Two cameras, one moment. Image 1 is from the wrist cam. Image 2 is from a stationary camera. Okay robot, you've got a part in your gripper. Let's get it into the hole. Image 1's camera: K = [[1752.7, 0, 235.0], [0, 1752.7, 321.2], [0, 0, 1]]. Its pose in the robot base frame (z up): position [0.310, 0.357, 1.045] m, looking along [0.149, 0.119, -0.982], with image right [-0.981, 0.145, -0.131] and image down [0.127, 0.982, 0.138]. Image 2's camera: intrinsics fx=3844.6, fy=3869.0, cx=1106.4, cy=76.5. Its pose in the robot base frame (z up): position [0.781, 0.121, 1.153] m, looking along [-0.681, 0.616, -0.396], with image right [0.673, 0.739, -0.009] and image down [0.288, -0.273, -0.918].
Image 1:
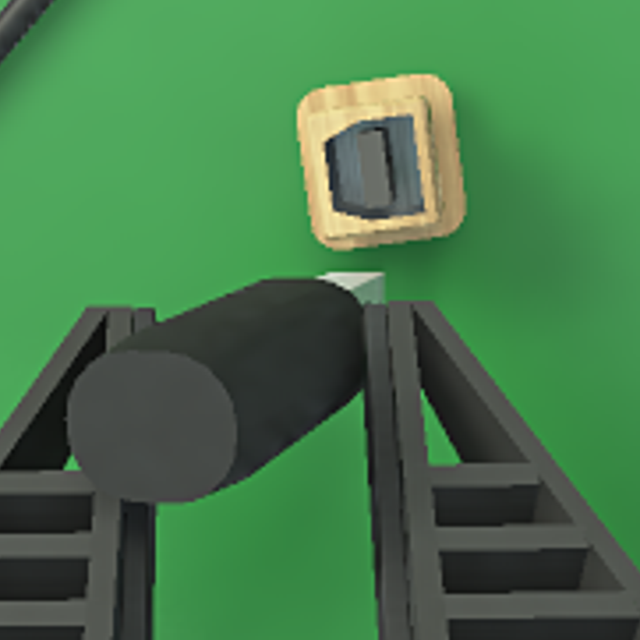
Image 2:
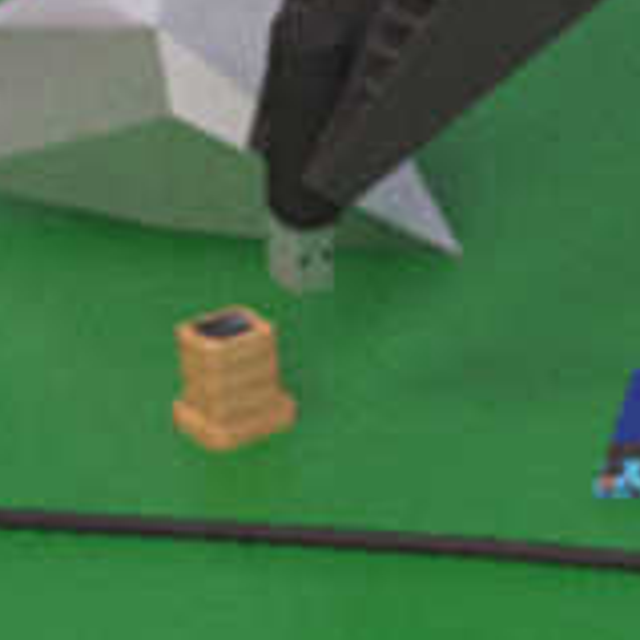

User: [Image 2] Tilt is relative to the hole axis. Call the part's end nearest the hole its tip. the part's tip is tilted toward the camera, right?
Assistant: no
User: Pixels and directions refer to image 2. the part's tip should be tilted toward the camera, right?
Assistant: yes
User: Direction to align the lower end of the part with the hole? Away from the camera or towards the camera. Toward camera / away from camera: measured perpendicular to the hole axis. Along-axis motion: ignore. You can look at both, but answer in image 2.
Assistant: towards
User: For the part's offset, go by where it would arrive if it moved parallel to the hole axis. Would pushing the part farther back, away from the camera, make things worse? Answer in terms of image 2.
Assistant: Yes
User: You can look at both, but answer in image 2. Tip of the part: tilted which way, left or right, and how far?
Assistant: 4.8° to the left
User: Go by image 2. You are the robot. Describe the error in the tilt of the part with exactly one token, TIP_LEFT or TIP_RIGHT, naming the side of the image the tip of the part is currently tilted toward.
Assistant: TIP_LEFT
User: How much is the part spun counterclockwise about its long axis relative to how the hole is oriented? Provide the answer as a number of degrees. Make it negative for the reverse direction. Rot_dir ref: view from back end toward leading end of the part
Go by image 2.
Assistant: -7.2
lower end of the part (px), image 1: [341, 320]
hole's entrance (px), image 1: [373, 170]
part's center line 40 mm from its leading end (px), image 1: [167, 417]
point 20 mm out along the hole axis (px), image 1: [358, 184]
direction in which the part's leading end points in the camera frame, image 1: [0.32, -0.15, 0.93]
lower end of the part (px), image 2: [304, 277]
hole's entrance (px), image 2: [225, 326]
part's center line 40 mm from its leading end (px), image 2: [305, 46]
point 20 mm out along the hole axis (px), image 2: [211, 202]
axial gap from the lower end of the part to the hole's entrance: 5.5 mm
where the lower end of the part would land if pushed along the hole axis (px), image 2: [307, 310]
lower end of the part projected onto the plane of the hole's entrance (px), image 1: [346, 311]
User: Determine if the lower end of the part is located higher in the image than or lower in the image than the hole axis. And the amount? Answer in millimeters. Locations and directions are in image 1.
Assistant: lower, 12.0 mm
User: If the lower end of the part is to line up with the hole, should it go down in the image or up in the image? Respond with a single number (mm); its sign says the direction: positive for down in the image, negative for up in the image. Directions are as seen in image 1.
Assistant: -12.0
